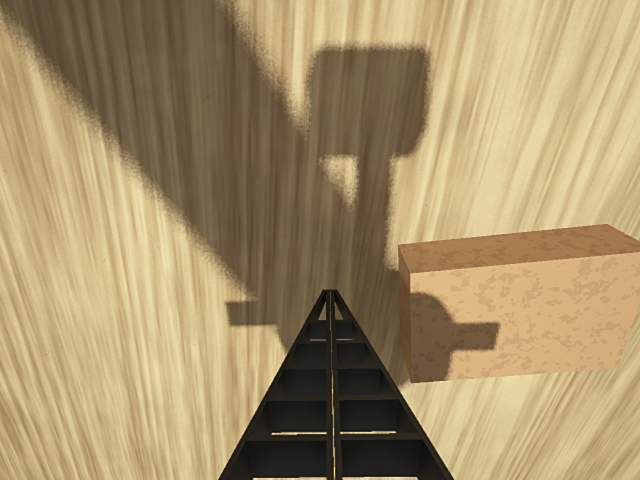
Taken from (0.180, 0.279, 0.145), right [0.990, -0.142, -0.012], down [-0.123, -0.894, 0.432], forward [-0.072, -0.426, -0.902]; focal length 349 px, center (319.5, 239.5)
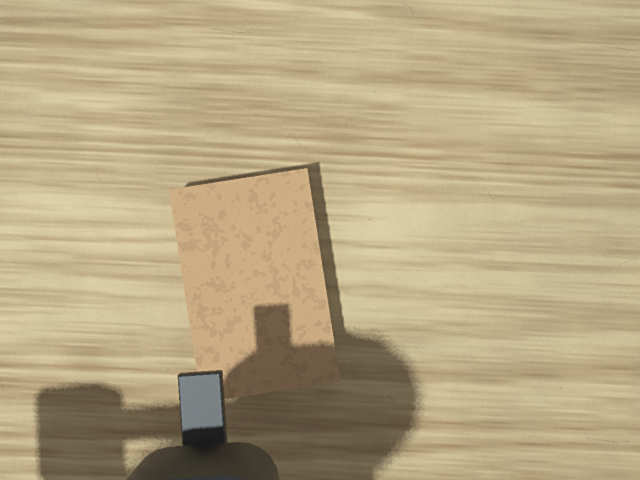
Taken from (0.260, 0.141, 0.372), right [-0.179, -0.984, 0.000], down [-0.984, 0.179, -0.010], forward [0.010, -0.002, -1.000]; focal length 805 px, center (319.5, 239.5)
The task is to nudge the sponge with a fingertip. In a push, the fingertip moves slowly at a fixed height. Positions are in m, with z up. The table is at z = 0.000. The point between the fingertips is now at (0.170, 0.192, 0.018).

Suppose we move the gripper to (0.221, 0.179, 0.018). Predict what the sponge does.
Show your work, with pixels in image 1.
The push goes from (330, 294) to (446, 304).
In image 1, it goes mostly right.
The center of mass is at (506, 305). Projected to the push's height, it's at (511, 311).
The push's line passes through the center of mass.
Pushing right, through the center of mass, slides it with almost no turn.
Answer: It slides along with almost no turn.
